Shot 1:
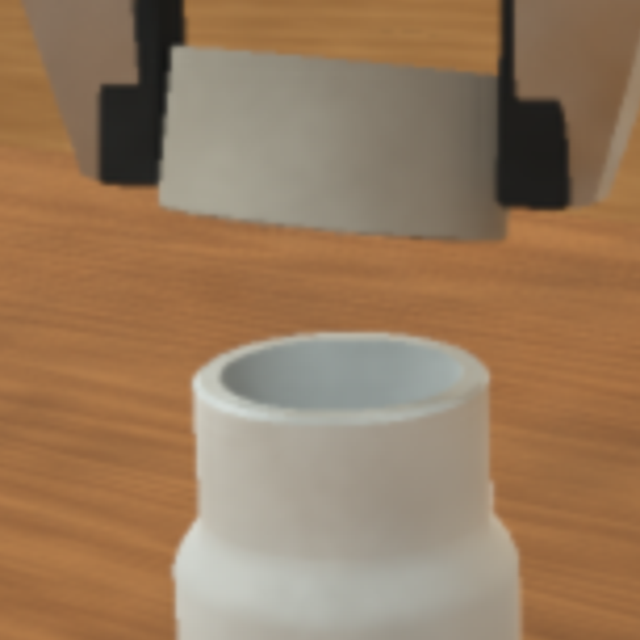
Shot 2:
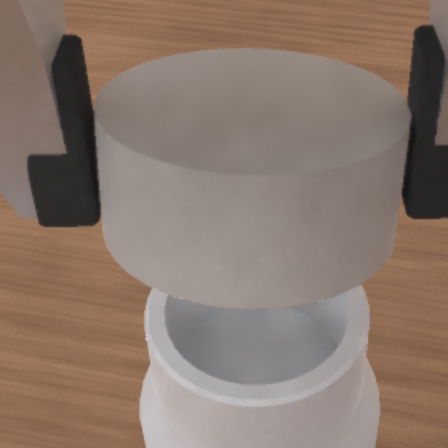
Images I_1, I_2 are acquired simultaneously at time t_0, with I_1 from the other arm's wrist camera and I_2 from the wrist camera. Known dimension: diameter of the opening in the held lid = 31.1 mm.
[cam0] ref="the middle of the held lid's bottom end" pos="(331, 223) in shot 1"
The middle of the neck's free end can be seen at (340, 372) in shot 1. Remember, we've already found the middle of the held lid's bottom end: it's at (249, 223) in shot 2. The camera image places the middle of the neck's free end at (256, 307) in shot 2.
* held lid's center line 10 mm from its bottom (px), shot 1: (341, 121)
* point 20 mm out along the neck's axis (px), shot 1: (334, 177)
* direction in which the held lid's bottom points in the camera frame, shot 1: [-0.09, 0.99, 0.12]
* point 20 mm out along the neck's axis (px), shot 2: (253, 195)
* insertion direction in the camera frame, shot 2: [0.03, 0.73, 0.68]
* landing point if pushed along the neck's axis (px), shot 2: (252, 306)
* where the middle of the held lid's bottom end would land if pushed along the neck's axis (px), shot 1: (335, 371)

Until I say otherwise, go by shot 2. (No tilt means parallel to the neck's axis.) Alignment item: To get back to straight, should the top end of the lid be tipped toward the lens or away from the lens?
The top end should be tipped 13° toward the lens.

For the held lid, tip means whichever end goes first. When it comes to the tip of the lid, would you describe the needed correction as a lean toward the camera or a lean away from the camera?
Away

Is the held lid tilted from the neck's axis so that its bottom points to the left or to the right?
left

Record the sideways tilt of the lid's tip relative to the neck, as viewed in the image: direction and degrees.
Left, 3°

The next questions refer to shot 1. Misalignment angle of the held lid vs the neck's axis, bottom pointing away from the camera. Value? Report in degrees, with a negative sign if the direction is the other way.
-11

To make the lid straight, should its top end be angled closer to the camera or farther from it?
It should be angled closer to the camera.
